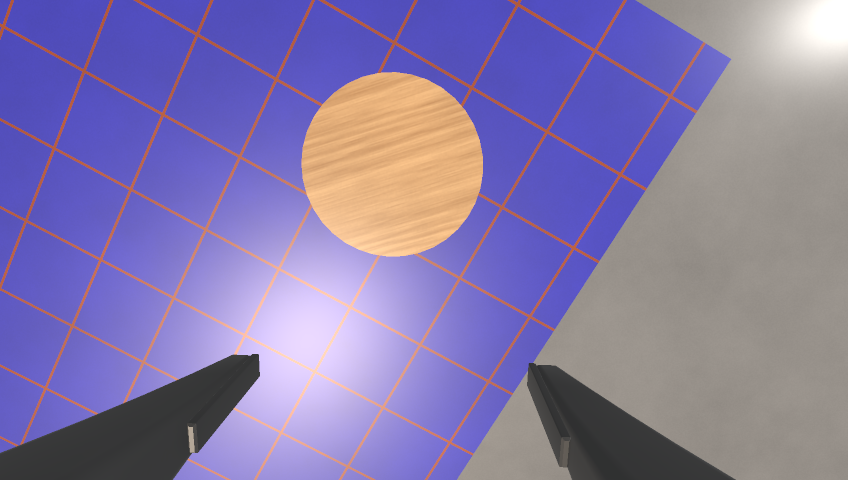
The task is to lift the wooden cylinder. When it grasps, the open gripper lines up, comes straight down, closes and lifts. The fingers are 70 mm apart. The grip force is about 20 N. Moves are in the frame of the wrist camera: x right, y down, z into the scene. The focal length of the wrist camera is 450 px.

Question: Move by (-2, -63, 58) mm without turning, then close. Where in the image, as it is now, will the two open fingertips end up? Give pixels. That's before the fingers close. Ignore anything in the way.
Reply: (309, 163) and (488, 168)

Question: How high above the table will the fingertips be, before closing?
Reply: 51 mm

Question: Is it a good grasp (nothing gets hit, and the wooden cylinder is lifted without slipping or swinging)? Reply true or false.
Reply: true
